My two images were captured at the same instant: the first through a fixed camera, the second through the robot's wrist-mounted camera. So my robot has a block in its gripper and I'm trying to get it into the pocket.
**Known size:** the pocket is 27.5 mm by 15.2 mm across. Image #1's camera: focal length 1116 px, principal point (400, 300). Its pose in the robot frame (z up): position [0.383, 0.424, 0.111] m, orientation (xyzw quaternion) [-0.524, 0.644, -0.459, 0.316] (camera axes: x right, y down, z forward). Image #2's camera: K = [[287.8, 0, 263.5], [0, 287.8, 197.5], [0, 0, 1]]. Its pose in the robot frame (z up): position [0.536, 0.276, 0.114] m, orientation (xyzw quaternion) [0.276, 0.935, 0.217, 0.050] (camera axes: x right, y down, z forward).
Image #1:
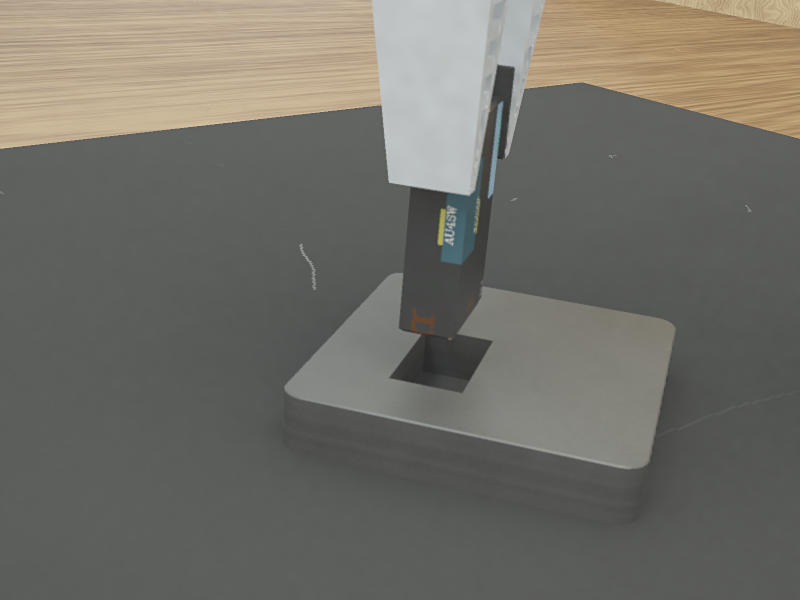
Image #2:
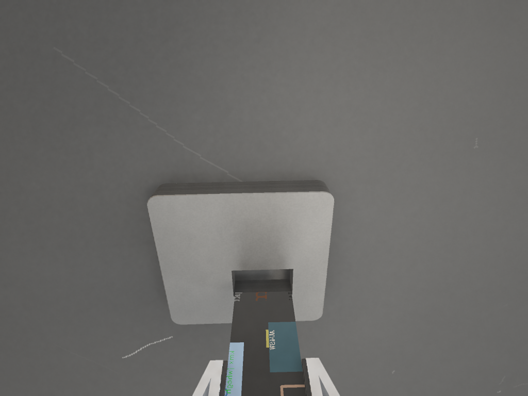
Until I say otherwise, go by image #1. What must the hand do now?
It's lined up and straight, so push it straight in.
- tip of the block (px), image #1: (441, 316)
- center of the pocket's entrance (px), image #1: (443, 358)
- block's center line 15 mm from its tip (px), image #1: (447, 247)
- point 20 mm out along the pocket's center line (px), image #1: (452, 269)
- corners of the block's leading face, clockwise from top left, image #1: (432, 294), (476, 302), (450, 340), (403, 331)
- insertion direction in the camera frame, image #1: [-0.07, 0.92, 0.38]
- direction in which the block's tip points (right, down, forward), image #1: [-0.08, 0.93, 0.37]
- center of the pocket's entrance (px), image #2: (262, 282)
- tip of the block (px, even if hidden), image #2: (263, 300)
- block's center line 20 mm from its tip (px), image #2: (264, 341)
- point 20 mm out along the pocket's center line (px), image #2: (263, 318)
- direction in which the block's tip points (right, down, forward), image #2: [-0.02, -0.43, 0.90]
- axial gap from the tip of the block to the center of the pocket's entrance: 9.5 mm
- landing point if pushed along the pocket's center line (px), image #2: (262, 285)
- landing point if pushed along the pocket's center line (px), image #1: (437, 357)
